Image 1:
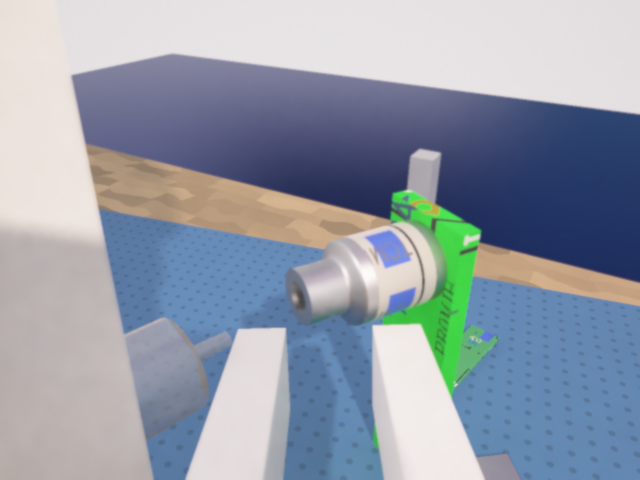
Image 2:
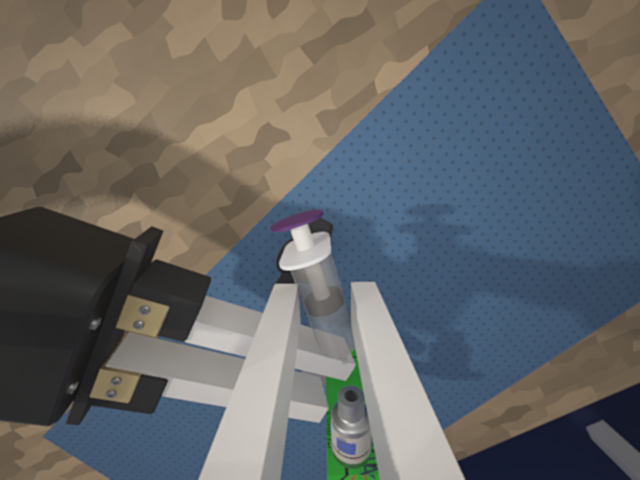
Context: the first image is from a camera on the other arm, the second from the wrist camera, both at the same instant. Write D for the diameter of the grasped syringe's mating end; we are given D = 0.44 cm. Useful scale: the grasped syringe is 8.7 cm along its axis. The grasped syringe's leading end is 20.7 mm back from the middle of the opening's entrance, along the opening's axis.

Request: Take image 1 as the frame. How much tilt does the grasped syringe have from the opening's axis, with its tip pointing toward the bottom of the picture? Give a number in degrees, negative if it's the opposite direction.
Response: -9

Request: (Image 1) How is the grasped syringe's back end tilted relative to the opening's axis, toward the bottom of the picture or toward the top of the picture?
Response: down

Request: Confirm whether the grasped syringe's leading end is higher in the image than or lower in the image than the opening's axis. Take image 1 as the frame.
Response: lower

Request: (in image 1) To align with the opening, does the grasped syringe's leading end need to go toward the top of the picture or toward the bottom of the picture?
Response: up

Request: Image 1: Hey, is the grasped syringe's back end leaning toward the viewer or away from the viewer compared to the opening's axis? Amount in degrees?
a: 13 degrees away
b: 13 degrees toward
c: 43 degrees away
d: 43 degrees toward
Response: b
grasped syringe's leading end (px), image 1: [227, 338]
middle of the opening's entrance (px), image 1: [298, 297]
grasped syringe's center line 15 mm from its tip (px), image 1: [172, 367]
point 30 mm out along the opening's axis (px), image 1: [184, 332]
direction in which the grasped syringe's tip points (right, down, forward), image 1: [0.71, -0.31, 0.63]
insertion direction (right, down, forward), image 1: [0.87, -0.23, 0.43]
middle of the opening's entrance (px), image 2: [351, 395]
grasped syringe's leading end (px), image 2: [345, 362]
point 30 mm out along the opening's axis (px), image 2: [351, 351]
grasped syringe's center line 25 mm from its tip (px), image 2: [332, 325]
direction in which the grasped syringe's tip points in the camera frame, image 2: [0.29, 0.92, 0.28]
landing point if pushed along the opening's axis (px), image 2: [345, 391]
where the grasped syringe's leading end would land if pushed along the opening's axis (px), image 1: [304, 313]

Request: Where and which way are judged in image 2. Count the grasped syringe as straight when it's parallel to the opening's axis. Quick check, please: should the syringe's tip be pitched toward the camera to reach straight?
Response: Yes
